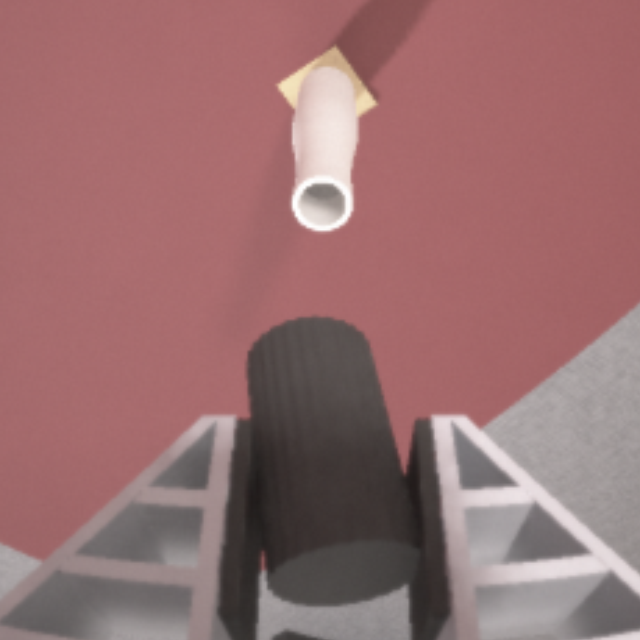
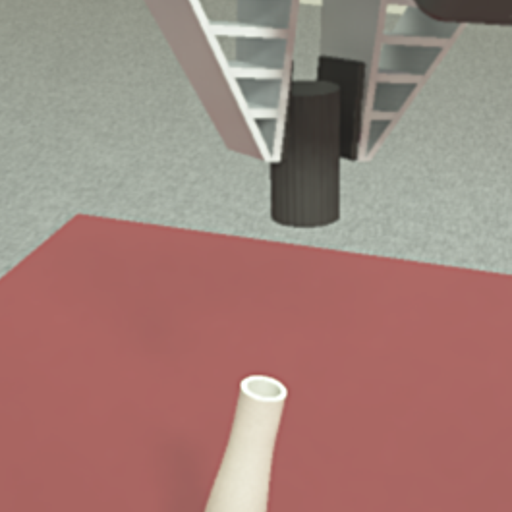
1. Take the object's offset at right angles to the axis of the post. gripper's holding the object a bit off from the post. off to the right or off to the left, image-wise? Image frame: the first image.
to the left
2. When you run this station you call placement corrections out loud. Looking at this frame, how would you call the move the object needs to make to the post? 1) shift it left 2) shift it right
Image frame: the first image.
2
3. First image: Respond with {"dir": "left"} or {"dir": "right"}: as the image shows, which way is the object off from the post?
{"dir": "left"}
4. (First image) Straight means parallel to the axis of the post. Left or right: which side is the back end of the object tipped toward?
Right
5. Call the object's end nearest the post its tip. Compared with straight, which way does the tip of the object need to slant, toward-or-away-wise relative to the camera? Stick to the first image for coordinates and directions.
Away from the camera
